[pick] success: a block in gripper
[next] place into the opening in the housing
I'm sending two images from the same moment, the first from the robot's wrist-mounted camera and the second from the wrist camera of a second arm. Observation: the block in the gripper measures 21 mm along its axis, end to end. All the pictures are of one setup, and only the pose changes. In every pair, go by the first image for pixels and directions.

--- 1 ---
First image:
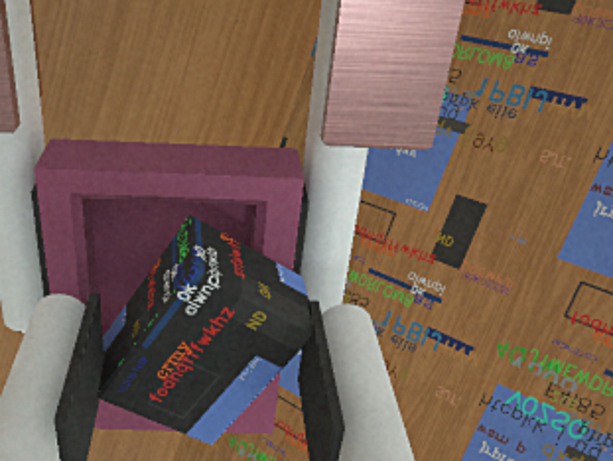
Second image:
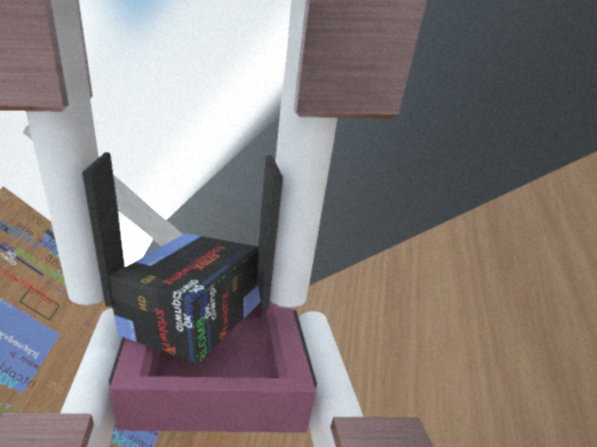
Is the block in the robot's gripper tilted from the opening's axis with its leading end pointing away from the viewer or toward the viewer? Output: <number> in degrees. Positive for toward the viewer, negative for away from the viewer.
+1

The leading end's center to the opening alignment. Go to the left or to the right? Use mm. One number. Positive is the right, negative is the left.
-7

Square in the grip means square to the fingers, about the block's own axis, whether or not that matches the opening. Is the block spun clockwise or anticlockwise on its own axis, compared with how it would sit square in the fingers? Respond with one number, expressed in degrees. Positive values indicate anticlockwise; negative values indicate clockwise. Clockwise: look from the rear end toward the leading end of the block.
-31
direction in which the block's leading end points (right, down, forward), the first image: [-0.06, -0.61, 0.79]
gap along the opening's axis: 1 mm

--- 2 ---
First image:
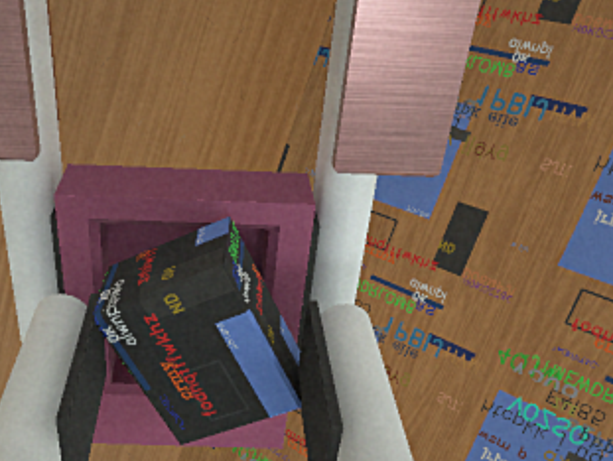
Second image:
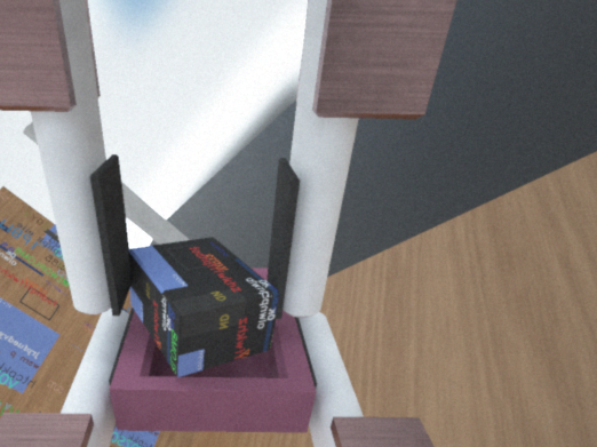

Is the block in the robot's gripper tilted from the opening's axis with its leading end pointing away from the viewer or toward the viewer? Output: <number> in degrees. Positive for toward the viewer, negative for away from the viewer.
-1

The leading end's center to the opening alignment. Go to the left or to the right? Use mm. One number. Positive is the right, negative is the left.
-6

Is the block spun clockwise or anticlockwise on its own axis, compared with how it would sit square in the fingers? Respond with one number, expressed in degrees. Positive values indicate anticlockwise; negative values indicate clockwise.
+28
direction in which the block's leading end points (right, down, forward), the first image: [0.06, -0.57, 0.82]
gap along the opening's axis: 2 mm

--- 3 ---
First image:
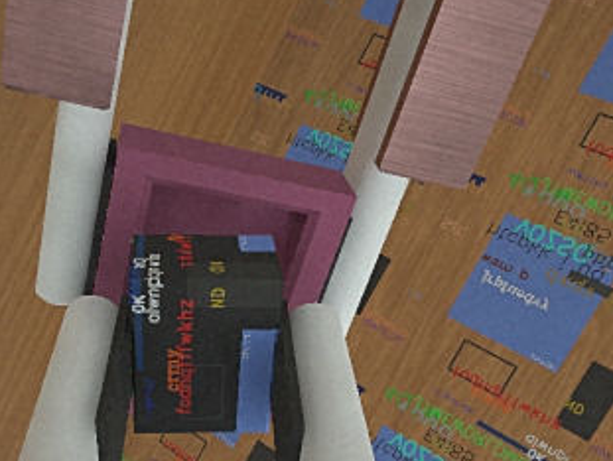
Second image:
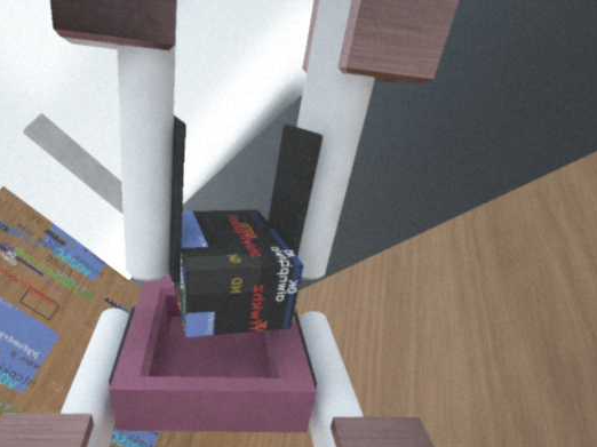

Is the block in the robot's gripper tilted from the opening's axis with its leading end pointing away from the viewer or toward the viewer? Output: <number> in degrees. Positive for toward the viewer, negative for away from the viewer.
-2

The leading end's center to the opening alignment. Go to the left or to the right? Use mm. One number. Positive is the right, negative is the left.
+3

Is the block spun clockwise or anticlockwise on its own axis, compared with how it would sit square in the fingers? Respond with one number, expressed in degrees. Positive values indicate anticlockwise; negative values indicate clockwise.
0
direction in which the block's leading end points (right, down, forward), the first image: [-0.06, -0.54, 0.84]
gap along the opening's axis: 10 mm

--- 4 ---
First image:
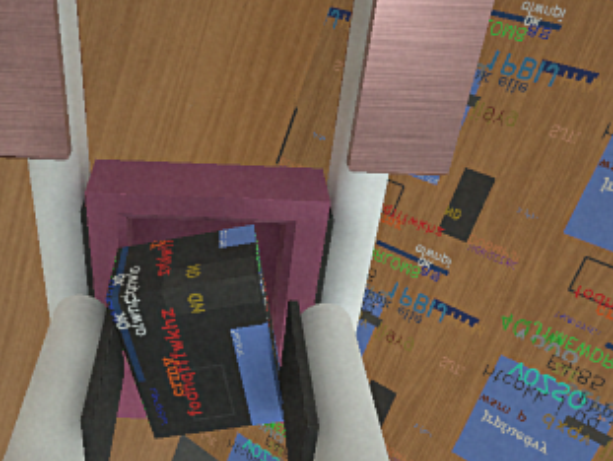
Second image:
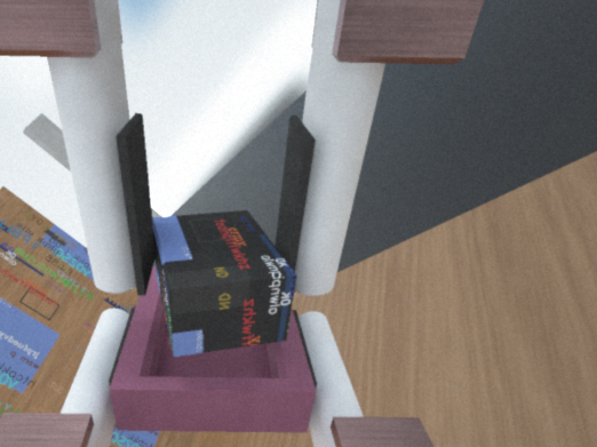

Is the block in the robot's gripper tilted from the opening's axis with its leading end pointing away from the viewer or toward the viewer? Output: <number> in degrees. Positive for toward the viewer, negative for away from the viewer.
-3

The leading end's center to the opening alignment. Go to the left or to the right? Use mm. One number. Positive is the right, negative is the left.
0

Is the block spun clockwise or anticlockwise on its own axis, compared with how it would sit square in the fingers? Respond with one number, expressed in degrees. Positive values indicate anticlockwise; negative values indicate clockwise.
+13
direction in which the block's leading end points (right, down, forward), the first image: [0.00, -0.59, 0.81]
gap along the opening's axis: 12 mm

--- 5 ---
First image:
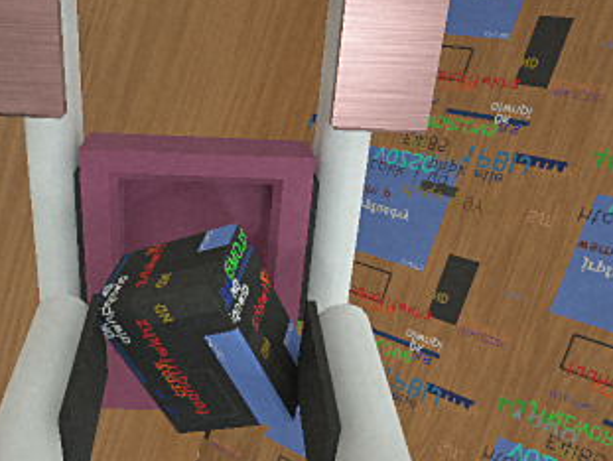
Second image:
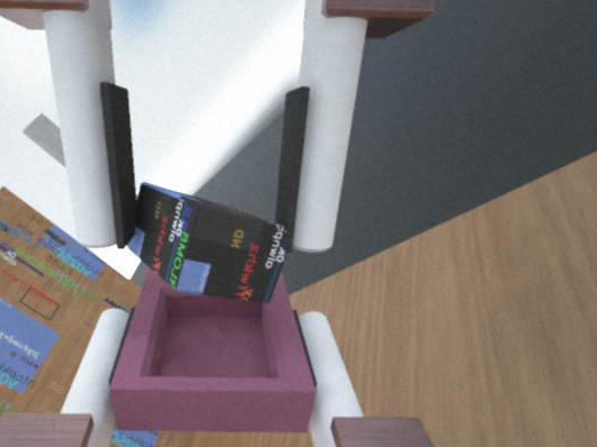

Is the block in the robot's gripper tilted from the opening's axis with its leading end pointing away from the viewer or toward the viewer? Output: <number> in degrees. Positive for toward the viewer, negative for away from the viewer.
+16

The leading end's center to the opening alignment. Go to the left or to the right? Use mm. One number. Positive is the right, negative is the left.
-6

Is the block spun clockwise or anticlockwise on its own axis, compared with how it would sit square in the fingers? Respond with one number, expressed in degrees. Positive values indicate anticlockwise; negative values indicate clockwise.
+30
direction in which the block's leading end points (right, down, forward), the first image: [0.27, -0.67, 0.69]
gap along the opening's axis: 18 mm
